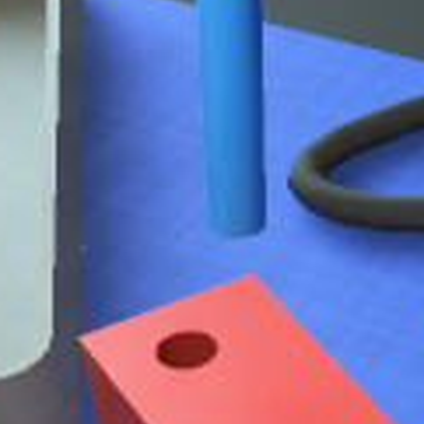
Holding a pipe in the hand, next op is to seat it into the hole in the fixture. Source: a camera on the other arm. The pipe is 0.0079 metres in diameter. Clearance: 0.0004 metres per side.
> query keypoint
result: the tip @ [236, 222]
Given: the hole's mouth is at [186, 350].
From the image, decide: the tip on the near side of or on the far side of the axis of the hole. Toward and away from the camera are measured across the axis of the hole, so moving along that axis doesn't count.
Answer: far side
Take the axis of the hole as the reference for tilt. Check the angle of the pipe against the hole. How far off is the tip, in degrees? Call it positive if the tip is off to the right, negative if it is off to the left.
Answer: -5.1°
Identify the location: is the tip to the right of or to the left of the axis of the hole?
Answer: right
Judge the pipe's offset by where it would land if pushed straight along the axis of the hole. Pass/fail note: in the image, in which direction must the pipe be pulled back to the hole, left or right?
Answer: Left
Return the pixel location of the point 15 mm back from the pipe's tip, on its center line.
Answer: [233, 116]
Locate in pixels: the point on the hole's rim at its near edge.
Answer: [189, 369]
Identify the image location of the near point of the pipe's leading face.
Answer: [239, 238]
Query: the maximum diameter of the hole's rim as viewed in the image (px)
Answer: 63
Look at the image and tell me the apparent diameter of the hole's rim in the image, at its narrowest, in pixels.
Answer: 38
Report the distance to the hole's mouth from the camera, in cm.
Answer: 25.5 cm
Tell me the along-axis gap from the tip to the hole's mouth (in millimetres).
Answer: 17
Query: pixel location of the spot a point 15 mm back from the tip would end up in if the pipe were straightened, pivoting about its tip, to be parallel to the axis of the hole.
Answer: [222, 118]
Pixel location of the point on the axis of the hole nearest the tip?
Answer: [169, 246]
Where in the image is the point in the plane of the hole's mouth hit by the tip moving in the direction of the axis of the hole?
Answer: [250, 325]
